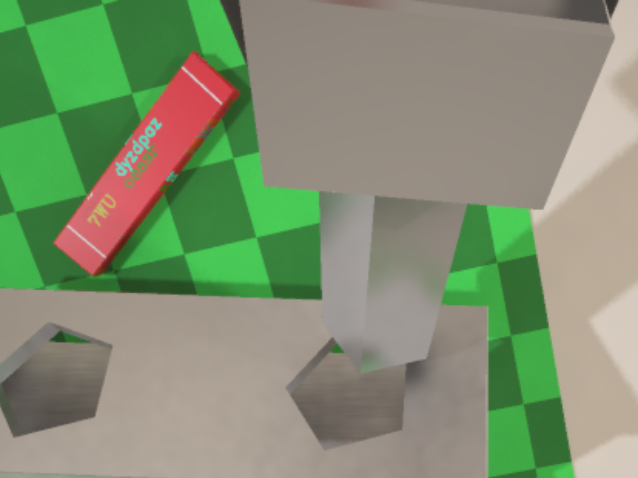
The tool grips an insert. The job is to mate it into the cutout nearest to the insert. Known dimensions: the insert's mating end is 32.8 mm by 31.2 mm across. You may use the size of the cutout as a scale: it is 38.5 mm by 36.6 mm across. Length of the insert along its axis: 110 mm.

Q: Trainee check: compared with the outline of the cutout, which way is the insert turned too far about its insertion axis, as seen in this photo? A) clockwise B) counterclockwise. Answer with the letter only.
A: B

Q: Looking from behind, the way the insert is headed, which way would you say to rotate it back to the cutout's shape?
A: Clockwise.

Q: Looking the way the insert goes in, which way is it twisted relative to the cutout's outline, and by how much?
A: Counterclockwise, 2.5°

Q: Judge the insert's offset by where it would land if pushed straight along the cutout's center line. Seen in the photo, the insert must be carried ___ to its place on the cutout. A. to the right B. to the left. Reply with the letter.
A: B

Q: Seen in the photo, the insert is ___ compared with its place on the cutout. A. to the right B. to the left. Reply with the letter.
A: A

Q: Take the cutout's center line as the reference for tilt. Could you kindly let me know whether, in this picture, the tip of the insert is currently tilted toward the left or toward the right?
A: The tip is tilted toward the left.

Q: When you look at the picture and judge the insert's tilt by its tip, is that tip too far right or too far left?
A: The tip is too far left.

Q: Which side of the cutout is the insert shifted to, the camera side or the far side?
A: The far side, 14.4 mm.

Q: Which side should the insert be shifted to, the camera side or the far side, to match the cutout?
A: The camera side, 14.4 mm.

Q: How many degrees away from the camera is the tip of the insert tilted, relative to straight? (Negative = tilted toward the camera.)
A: -5.5°
